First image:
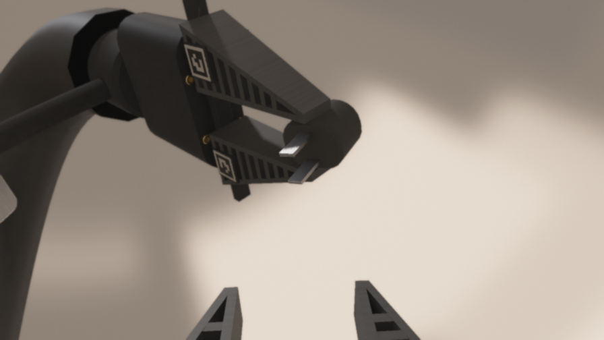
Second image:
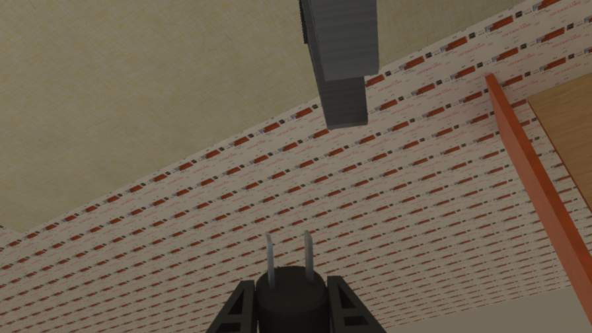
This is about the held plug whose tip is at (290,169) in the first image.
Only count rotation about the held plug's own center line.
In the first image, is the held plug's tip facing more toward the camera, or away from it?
toward
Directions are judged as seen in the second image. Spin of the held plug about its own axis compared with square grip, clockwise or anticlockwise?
anticlockwise
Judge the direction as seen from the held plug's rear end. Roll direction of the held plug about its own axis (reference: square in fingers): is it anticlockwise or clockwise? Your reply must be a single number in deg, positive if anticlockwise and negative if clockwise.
-8
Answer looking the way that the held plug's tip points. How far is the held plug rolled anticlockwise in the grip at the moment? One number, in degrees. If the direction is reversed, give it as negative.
-8
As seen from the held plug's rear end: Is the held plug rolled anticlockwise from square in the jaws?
no
